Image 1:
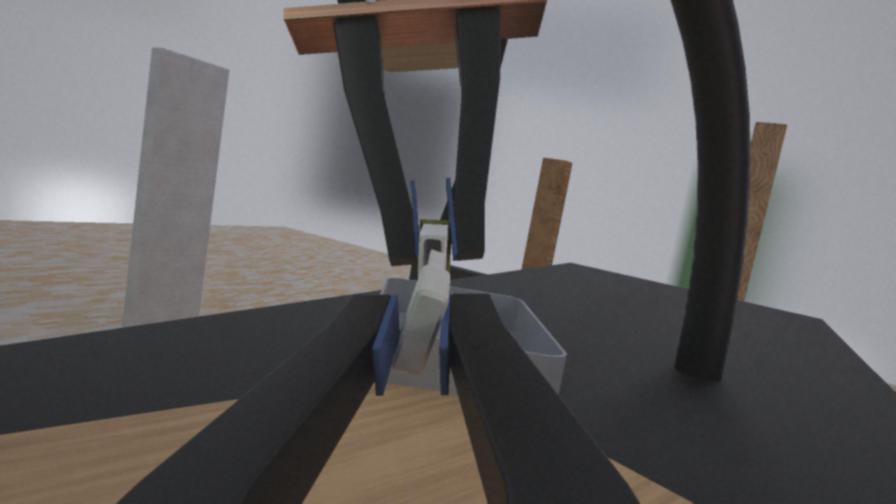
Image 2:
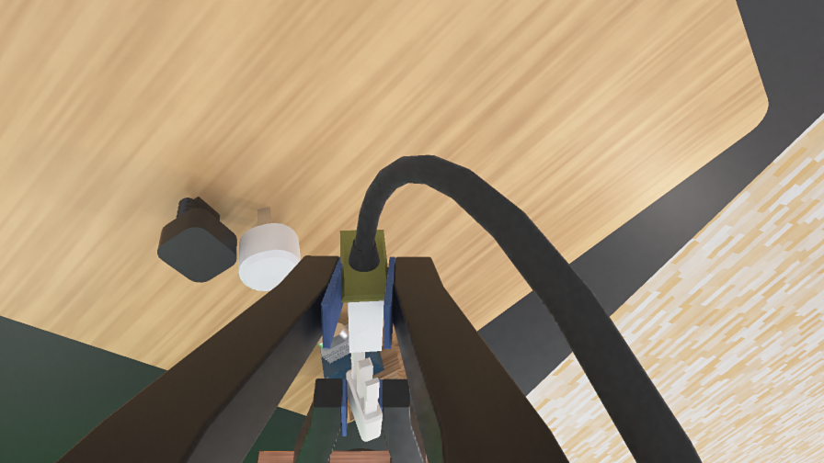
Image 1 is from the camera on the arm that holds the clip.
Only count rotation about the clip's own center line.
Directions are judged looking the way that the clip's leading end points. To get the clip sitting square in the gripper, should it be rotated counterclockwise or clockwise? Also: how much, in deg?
Counterclockwise, 21 degrees
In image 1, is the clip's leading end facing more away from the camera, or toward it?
Away
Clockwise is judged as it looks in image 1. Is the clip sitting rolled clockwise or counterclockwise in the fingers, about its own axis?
Clockwise
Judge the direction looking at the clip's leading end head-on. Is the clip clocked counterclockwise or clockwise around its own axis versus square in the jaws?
Counterclockwise
